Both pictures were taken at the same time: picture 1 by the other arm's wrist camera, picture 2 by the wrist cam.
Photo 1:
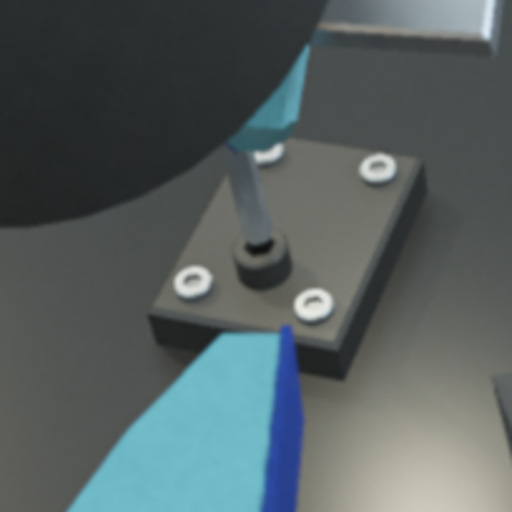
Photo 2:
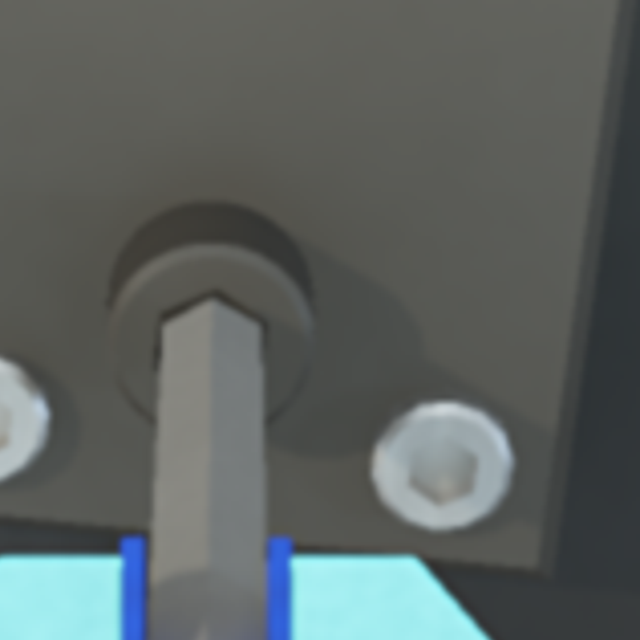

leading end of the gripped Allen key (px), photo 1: [258, 235]
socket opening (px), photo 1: [259, 245]
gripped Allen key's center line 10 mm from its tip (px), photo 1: [247, 187]
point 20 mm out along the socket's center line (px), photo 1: [236, 147]
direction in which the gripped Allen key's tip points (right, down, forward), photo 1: [0.08, 0.75, 0.66]
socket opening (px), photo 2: [210, 346]
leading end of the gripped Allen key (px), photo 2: [212, 349]
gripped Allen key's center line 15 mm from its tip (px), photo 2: [209, 508]
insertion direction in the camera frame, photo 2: [0.00, -0.27, 0.96]
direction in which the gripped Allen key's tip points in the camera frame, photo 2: [0.01, -0.27, 0.96]
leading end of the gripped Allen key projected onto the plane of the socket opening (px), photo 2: [212, 334]
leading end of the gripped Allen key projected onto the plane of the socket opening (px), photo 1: [260, 242]
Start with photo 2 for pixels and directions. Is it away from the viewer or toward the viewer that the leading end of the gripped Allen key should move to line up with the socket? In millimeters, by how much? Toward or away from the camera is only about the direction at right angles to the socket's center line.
0.5 mm away
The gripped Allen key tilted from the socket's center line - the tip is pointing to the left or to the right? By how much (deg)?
0°
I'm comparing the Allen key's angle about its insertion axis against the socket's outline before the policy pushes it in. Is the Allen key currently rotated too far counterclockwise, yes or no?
Yes.
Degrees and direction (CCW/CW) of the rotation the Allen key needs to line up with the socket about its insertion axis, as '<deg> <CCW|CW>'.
6 CW
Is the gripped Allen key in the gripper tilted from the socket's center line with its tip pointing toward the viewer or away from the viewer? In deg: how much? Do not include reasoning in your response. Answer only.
0°
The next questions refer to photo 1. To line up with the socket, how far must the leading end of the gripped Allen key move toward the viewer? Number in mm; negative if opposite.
0.4
